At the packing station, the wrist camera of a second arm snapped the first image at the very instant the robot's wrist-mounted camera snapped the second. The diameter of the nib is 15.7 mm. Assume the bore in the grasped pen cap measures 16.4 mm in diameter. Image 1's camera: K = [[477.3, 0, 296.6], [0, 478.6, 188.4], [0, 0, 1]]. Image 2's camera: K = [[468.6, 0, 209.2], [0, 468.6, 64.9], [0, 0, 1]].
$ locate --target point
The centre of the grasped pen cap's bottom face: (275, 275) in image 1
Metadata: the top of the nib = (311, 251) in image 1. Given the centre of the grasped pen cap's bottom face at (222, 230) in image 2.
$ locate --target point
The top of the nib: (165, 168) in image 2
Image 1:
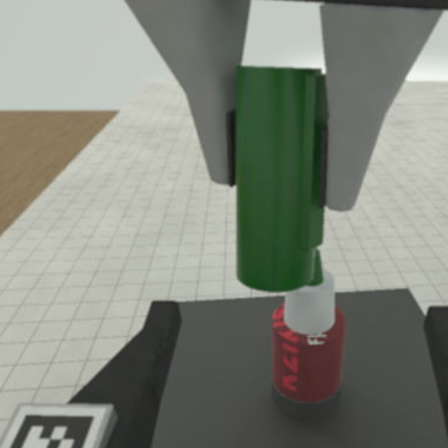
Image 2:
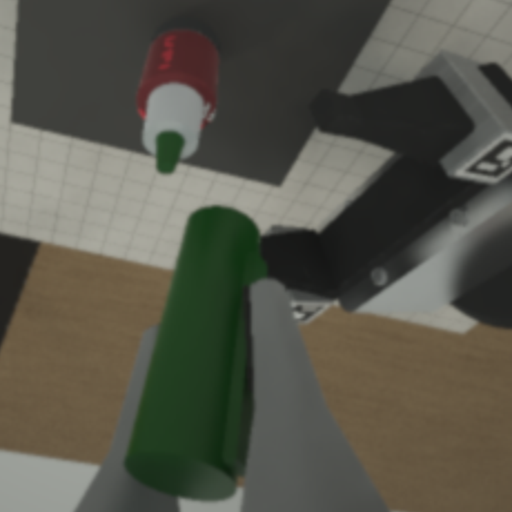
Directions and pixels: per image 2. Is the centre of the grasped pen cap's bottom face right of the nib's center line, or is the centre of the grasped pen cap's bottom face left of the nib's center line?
right
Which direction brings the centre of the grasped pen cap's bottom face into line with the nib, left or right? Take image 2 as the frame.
left
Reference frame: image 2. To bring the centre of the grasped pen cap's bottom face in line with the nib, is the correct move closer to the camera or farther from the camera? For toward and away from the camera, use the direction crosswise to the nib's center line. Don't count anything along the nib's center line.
closer
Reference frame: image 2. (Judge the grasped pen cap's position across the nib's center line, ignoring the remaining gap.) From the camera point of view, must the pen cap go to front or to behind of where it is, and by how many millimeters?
To front, 16 mm
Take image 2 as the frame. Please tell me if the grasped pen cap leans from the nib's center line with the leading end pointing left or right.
right
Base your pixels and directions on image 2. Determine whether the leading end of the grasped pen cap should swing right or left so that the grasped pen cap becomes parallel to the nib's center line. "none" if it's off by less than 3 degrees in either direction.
left
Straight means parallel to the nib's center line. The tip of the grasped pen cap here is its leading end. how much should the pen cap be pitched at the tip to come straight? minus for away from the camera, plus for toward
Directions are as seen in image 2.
+3°
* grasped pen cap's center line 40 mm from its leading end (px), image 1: (278, 111)
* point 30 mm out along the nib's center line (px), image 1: (316, 152)
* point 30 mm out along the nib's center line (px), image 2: (145, 289)
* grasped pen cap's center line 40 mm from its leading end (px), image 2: (191, 410)
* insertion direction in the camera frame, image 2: [0.05, -0.58, 0.81]
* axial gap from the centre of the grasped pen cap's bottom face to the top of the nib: 4 mm
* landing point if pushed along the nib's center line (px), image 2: (223, 215)
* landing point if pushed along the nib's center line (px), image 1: (274, 290)
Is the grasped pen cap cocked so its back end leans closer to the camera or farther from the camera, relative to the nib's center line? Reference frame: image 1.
farther
